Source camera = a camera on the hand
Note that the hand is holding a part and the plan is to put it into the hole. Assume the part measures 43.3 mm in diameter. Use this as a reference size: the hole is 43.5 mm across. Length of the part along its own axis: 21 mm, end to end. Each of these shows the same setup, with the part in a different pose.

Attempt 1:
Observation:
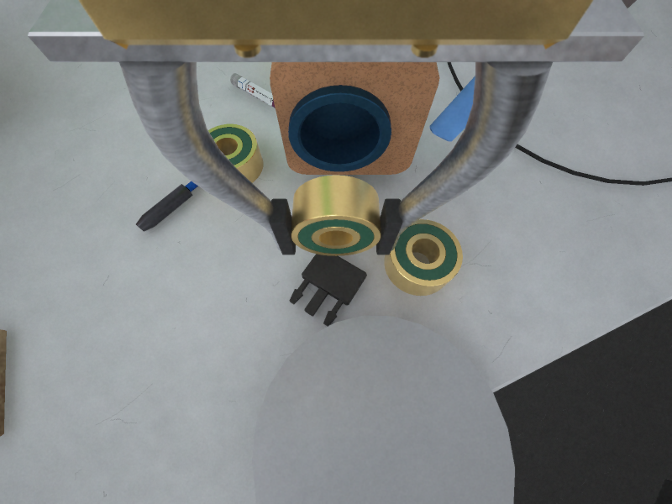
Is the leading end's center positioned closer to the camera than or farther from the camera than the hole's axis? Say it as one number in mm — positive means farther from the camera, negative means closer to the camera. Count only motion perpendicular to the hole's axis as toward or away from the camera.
4.5
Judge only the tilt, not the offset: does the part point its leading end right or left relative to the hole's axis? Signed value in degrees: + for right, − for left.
0
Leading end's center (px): (336, 202)
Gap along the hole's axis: 38.0 mm

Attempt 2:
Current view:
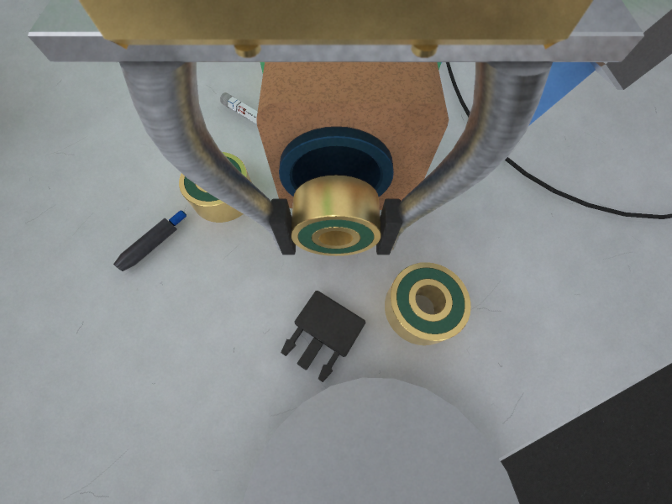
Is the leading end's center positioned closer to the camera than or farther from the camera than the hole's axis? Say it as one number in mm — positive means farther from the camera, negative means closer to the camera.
8.5
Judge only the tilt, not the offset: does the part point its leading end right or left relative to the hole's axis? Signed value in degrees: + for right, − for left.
0
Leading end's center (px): (335, 202)
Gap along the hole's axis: 7.6 mm

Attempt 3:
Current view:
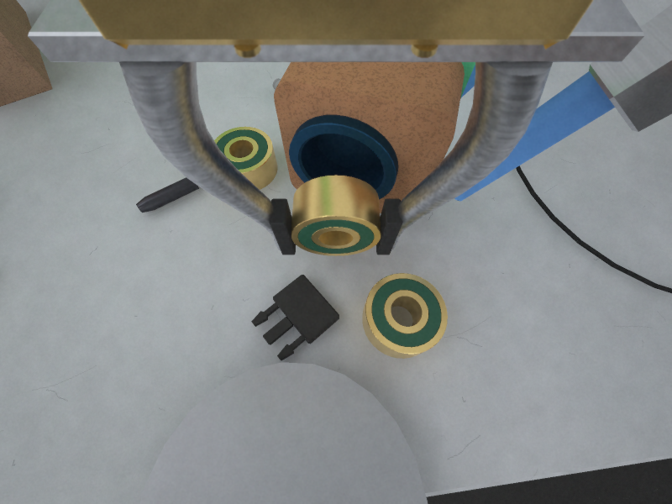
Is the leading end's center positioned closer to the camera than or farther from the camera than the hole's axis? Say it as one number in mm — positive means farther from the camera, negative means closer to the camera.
7.1
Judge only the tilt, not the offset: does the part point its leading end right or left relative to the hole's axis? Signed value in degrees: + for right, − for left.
-16
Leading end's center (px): (335, 202)
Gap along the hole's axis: 14.5 mm

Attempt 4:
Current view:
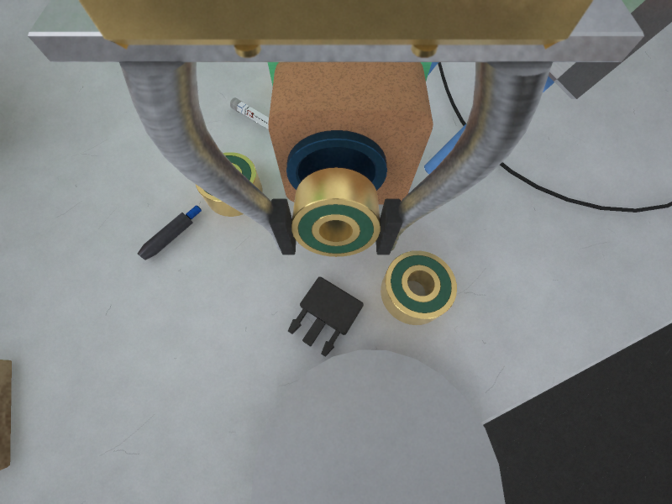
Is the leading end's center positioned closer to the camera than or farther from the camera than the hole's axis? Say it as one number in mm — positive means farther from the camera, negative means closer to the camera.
-3.3
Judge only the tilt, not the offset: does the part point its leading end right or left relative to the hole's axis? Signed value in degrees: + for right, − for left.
1
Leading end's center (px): (336, 201)
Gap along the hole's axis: 18.7 mm
